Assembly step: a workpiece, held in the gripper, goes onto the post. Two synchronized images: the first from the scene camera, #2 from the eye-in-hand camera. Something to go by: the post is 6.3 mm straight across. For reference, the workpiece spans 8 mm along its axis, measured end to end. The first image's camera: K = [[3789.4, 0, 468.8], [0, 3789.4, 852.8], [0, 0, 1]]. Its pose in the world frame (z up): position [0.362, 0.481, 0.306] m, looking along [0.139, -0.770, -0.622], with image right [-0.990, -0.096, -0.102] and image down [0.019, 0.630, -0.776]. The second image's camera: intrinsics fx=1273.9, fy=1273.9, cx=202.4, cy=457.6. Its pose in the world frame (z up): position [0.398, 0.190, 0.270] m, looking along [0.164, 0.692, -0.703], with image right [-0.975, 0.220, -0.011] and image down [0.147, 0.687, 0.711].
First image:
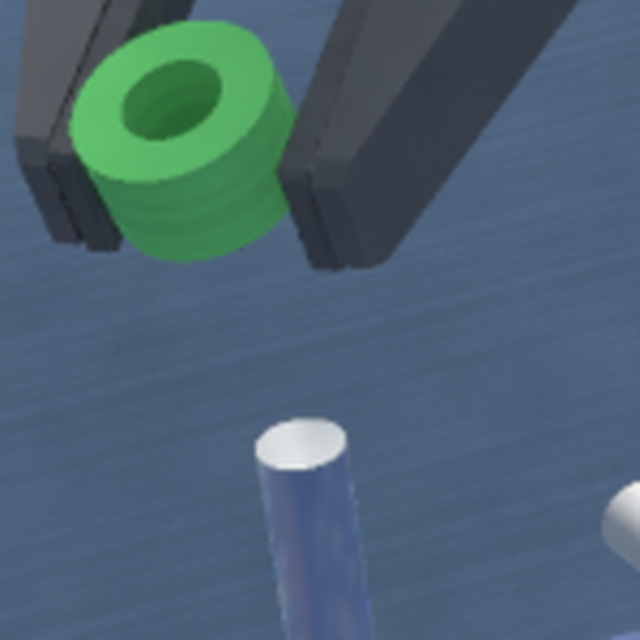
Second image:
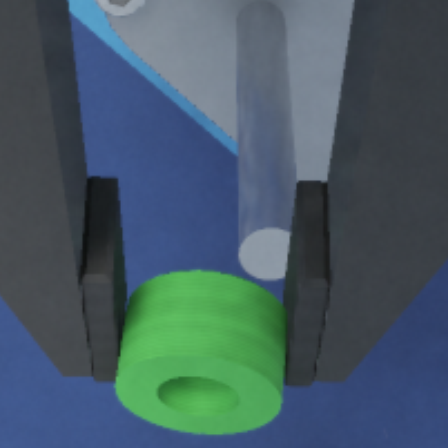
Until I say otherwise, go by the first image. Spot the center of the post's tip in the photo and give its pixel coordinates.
(300, 444)
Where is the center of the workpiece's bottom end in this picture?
(213, 183)
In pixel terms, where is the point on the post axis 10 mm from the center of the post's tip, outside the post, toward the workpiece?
(281, 317)
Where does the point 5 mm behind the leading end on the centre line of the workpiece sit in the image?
(188, 133)
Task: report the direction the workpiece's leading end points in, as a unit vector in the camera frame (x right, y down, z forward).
[0.29, 0.53, 0.80]
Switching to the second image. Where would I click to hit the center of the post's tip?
(270, 254)
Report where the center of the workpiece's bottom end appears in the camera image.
(208, 313)
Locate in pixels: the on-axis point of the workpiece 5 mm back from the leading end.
(202, 363)
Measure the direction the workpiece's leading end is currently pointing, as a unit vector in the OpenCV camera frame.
[0.10, -0.90, 0.42]
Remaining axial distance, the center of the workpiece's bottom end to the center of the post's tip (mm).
16.5 mm
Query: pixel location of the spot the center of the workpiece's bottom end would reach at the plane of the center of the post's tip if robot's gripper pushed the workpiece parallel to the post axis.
(209, 205)
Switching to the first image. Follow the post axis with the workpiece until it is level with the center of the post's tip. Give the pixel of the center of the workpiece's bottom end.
(247, 392)
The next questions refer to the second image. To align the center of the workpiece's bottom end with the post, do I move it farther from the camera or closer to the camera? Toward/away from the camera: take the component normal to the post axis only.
farther
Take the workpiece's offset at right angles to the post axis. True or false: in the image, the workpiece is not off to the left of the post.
False
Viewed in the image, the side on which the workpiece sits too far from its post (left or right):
Left
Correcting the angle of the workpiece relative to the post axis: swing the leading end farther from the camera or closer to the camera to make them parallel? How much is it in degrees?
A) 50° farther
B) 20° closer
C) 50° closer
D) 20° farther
D
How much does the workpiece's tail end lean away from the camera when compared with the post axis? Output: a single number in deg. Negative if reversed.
+20
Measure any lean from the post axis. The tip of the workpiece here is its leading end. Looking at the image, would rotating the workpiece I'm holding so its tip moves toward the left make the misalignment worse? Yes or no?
No
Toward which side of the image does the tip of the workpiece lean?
Right
